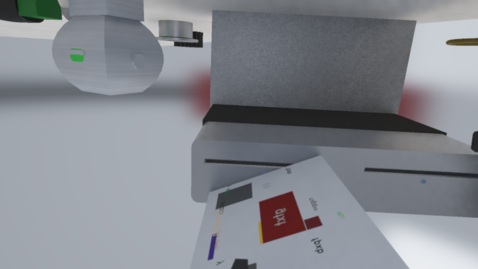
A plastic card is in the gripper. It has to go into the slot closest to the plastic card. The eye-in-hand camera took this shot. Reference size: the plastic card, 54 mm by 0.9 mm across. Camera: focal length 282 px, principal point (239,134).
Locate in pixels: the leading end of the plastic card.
(264,174)

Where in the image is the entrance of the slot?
(265,164)

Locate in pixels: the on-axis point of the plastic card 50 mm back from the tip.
(275,244)

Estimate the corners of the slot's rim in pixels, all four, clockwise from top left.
(206,159), (323,166), (323,169), (206,163)

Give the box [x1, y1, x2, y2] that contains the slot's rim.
[206, 159, 323, 169]

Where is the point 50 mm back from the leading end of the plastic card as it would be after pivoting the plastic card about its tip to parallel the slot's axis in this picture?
(275,244)

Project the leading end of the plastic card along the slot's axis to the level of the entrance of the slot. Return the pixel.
(264,174)

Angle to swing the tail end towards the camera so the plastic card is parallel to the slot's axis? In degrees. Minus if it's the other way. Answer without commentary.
0

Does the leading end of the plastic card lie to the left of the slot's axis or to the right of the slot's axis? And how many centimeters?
left, 0.12 cm

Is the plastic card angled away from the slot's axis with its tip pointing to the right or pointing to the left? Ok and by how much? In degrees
0°

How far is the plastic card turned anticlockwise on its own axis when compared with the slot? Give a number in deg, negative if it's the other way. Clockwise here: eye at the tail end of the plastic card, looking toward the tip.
23

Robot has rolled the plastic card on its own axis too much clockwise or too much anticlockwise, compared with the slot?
anticlockwise

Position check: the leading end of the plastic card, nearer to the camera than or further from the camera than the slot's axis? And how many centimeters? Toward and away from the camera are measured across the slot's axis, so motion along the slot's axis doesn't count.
further, 0.47 cm

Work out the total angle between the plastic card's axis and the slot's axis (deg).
0°
